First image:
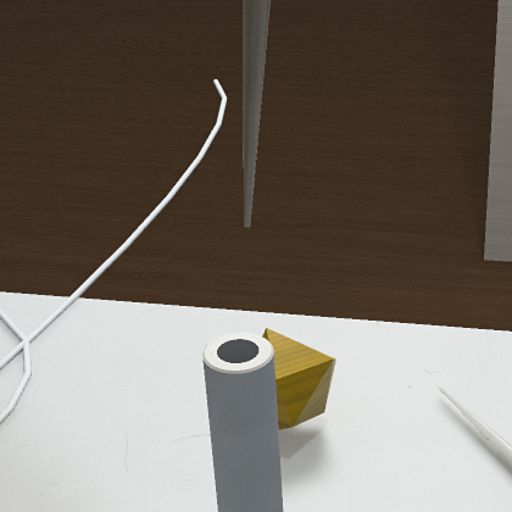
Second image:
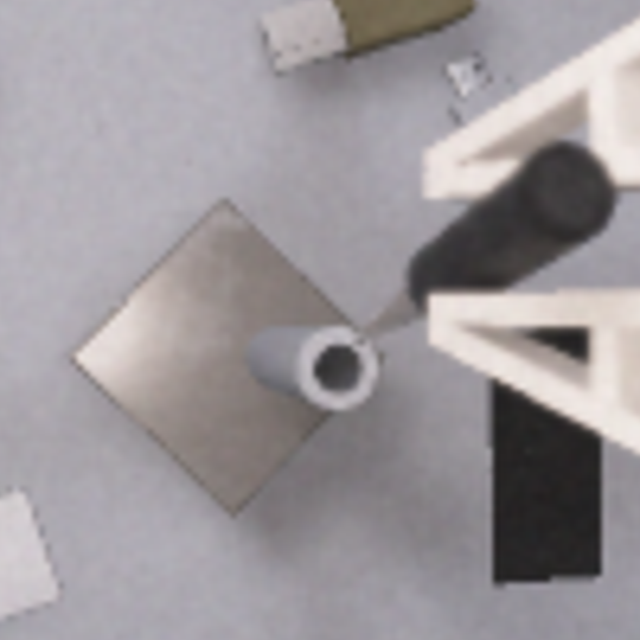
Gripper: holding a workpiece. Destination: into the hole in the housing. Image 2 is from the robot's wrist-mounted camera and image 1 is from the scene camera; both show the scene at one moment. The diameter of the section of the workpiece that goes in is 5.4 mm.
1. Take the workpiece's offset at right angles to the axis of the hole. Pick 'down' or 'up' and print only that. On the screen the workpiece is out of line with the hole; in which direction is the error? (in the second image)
up

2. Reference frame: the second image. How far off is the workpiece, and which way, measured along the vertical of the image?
4 mm toward the top

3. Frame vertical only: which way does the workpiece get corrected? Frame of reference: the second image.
Toward the bottom

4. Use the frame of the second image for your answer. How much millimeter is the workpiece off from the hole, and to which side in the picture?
1 mm to the left

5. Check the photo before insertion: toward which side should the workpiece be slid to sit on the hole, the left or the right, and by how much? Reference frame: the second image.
The right, 1 mm

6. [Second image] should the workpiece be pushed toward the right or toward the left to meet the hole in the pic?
toward the right

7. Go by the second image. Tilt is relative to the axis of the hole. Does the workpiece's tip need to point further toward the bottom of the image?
No

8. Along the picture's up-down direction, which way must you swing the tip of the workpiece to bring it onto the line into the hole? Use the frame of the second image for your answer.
Upward

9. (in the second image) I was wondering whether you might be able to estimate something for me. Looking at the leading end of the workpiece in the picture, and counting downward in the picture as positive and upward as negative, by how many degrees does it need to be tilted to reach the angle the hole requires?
-7°
